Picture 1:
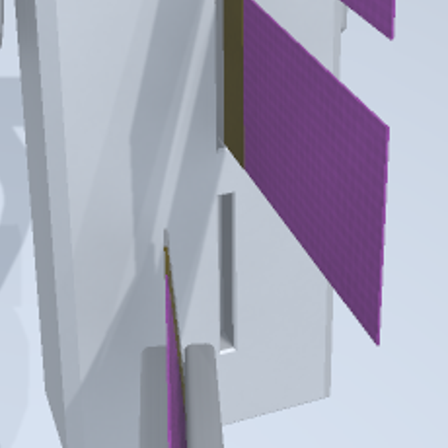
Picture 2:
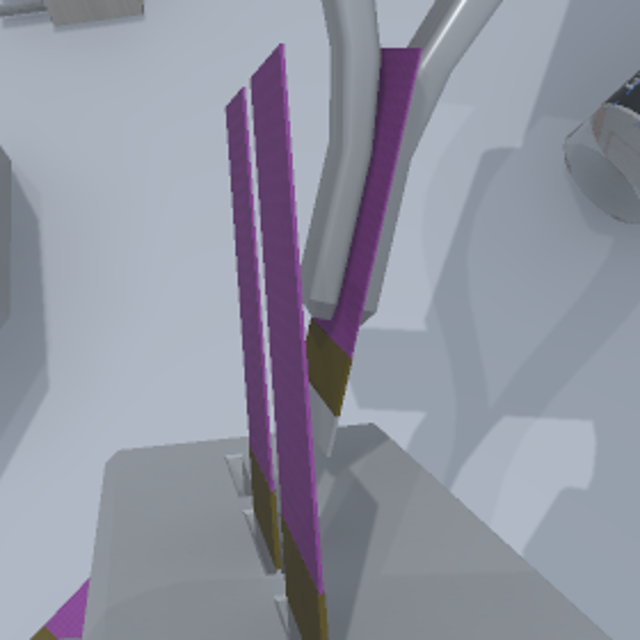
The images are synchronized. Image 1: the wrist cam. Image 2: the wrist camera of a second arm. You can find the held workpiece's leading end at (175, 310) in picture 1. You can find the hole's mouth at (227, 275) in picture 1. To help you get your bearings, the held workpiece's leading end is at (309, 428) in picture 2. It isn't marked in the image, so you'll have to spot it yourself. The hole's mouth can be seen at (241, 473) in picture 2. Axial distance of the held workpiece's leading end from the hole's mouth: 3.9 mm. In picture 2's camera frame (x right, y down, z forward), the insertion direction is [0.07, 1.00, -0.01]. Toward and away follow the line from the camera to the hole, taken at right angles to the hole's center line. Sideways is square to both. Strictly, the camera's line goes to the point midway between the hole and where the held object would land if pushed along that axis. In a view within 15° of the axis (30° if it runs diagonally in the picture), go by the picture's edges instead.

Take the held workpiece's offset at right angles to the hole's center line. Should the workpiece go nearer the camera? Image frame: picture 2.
Yes
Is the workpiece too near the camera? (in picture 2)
No
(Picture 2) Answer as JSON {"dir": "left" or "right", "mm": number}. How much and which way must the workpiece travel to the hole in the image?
{"dir": "left", "mm": 7}
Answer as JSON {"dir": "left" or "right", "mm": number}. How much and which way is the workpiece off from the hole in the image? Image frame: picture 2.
{"dir": "right", "mm": 7}
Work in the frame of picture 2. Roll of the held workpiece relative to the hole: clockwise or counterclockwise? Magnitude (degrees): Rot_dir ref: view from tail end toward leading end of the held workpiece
counterclockwise, 4 degrees
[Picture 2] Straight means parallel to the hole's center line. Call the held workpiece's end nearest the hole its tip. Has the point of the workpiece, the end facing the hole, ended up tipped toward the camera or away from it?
Away from it
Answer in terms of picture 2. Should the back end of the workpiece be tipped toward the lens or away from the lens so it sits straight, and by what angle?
Away from the lens, 5°
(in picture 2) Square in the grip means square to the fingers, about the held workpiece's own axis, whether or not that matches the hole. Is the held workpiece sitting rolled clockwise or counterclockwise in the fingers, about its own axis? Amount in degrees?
counterclockwise, 4 degrees
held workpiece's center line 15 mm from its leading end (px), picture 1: (178, 391)
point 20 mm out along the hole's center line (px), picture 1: (294, 384)
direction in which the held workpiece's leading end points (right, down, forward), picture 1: [-0.08, -0.24, 0.97]
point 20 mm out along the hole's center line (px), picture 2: (227, 282)
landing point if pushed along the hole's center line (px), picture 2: (312, 465)
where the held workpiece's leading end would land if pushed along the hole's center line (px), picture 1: (165, 290)
